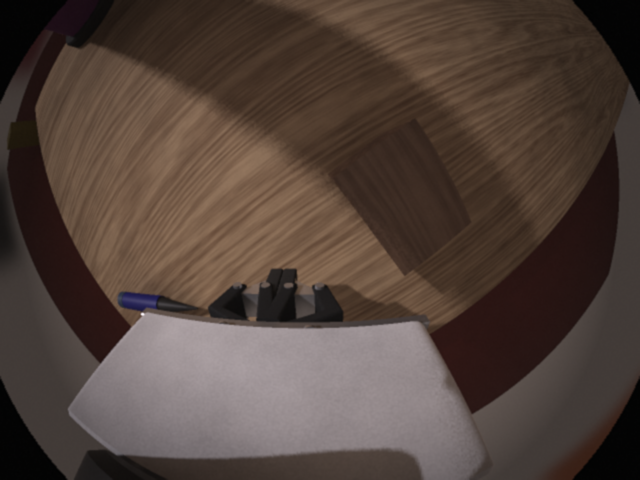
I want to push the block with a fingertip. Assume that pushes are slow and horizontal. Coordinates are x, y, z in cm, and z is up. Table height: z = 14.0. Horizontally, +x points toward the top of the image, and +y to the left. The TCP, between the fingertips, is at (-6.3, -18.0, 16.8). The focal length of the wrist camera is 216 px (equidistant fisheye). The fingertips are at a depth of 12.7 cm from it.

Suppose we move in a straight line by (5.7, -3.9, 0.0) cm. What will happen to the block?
It slides, and turns clockwise by about 30° (seen from above).

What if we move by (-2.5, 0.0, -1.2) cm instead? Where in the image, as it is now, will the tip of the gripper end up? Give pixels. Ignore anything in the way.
(289, 302)

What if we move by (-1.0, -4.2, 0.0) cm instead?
(353, 295)

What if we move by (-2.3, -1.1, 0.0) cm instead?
(304, 312)

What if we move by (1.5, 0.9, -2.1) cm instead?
(274, 245)
